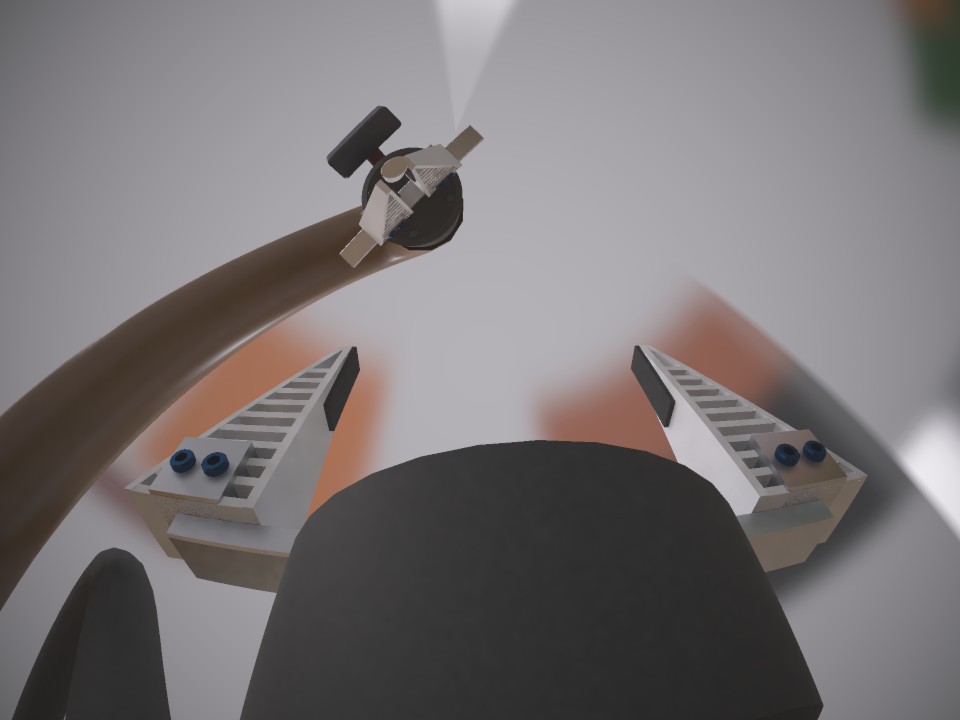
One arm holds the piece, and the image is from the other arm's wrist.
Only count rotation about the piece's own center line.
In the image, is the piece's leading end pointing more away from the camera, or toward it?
Toward
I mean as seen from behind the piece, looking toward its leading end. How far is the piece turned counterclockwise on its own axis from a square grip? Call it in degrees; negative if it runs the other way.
16
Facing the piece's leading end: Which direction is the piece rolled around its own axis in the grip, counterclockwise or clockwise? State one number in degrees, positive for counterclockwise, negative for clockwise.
-16
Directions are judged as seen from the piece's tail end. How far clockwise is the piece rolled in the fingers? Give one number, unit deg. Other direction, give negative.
-16
